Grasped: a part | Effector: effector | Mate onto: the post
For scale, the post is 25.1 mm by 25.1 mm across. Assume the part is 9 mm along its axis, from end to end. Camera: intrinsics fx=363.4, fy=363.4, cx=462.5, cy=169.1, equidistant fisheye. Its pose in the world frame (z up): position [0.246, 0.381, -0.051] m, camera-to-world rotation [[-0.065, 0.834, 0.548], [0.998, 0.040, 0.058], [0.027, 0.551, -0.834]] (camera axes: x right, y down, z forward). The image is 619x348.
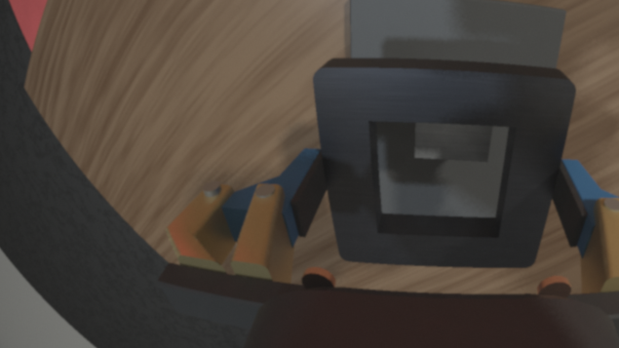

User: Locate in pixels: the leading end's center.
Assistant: (440, 166)
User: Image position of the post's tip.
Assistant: (454, 127)
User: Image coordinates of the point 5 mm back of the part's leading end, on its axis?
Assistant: (440, 176)
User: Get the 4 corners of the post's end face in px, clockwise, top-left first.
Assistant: (416, 88), (497, 94), (487, 162), (414, 157)
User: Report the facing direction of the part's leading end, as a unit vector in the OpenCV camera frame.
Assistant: [-0.03, -0.53, 0.85]
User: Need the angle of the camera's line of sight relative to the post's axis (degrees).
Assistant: 27 deg
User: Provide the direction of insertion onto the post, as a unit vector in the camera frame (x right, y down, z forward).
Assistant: [-0.03, -0.55, 0.83]
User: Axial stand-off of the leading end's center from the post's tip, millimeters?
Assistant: 18 mm
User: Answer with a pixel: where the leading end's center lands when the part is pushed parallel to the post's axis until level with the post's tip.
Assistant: (442, 136)
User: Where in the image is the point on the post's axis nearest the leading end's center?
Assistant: (454, 156)
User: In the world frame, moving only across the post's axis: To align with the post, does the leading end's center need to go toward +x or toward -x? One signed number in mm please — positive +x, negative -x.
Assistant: -4
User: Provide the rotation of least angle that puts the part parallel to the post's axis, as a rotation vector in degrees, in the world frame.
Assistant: [0, 2, 0]
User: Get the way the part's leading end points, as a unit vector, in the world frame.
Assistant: [0.03, 0.00, -1.00]
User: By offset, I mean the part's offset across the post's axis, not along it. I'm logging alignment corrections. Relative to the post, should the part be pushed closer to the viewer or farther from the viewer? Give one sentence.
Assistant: It should be pushed closer to the viewer.
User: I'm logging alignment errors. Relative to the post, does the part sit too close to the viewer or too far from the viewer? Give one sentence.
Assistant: It sits too far from the viewer.
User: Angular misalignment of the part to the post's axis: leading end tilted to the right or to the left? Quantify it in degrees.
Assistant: 0 deg
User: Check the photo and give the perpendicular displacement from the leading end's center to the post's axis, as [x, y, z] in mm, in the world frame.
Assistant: [-3.6, 3.8, 0.0]
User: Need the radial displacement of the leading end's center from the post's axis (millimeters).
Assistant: 5 mm
